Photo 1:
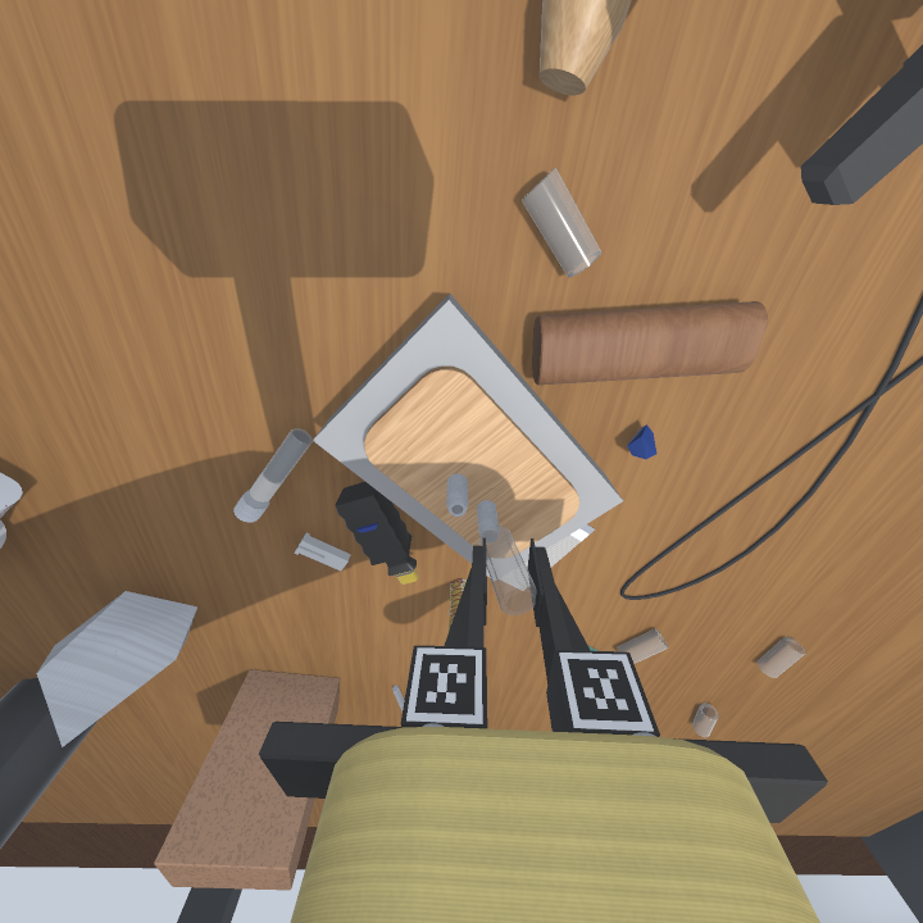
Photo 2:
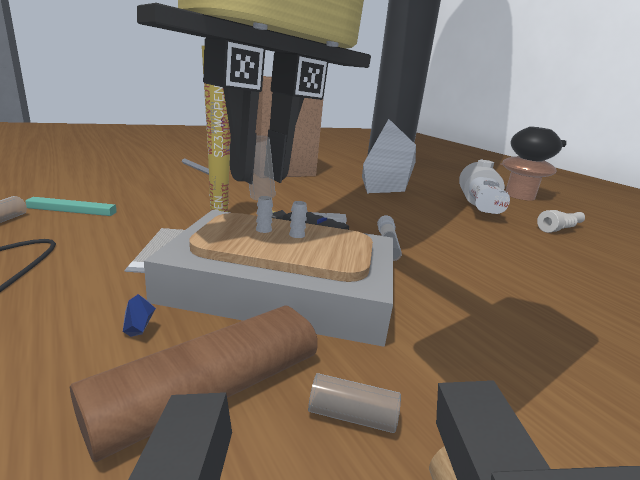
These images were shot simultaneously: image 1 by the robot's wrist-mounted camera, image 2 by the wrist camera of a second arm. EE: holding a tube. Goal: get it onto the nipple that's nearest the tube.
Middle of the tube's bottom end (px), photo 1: (494, 538)
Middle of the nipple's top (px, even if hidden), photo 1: (489, 536)
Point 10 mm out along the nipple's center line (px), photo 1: (492, 556)
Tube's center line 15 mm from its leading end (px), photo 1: (507, 569)
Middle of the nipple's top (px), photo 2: (265, 197)
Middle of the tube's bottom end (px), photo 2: (263, 195)
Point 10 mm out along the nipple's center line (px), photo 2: (266, 177)
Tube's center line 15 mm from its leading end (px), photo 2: (259, 166)
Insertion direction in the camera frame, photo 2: [-0.10, 0.91, 0.39]
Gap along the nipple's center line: 1.4 mm
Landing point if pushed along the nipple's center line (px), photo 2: (263, 198)
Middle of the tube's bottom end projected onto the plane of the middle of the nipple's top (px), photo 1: (494, 535)

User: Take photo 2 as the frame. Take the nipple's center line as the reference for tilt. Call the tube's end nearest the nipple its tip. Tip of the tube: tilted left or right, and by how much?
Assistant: Right by 9°

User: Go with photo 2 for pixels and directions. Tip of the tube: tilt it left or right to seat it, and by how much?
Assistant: Left by 9°

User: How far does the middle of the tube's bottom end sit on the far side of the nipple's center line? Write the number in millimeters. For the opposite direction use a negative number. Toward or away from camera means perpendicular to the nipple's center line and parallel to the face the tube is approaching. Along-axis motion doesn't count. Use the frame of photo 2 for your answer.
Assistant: -1.2

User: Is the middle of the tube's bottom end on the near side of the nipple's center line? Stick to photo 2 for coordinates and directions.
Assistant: Yes

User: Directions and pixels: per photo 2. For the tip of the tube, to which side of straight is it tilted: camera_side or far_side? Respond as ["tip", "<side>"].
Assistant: ["tip", "far_side"]

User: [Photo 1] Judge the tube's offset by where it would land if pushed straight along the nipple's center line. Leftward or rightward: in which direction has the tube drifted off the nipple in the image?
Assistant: Rightward

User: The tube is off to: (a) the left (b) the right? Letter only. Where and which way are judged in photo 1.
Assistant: b
